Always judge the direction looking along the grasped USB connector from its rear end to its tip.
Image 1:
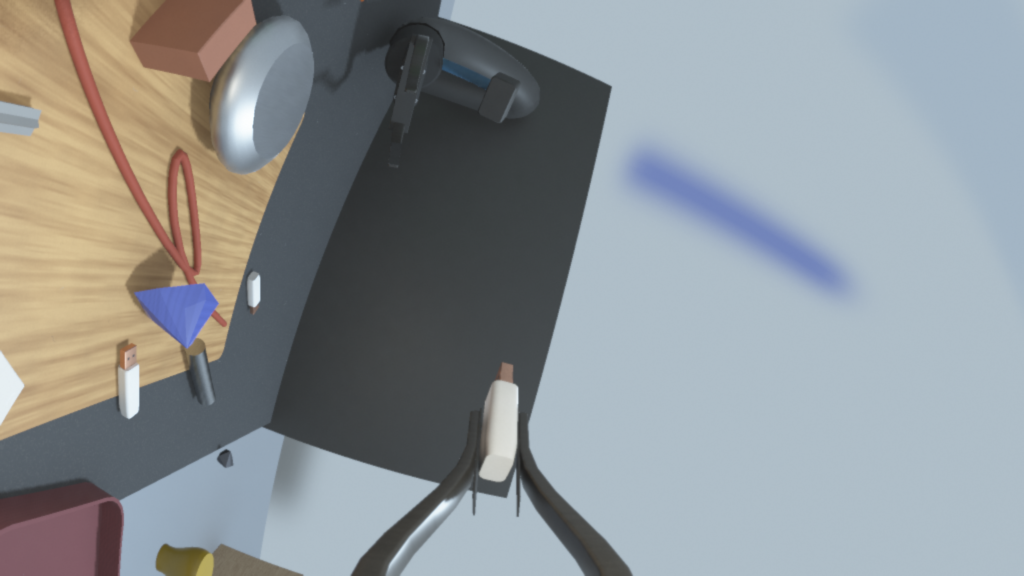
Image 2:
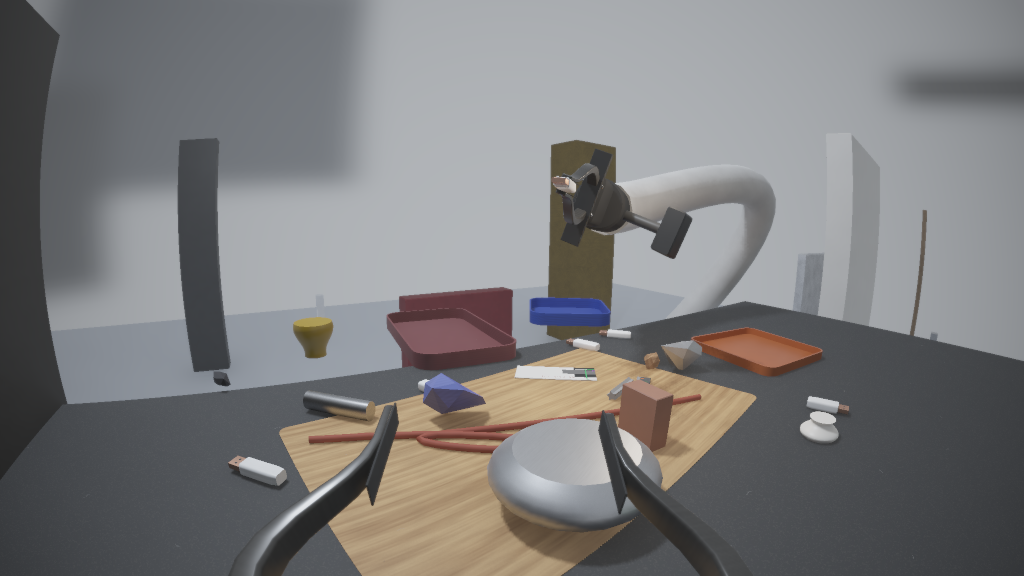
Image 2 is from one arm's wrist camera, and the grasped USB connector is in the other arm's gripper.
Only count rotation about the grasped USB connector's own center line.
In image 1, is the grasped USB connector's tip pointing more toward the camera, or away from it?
Away

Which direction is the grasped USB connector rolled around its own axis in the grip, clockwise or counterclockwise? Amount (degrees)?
Clockwise, 15 degrees

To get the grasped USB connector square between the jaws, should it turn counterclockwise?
Yes
